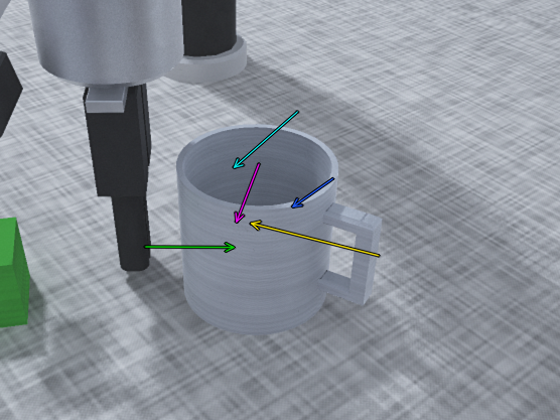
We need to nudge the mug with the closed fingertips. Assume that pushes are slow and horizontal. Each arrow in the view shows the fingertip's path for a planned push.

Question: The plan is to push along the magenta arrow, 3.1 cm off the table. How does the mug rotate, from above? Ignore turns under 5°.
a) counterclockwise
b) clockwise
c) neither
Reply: a
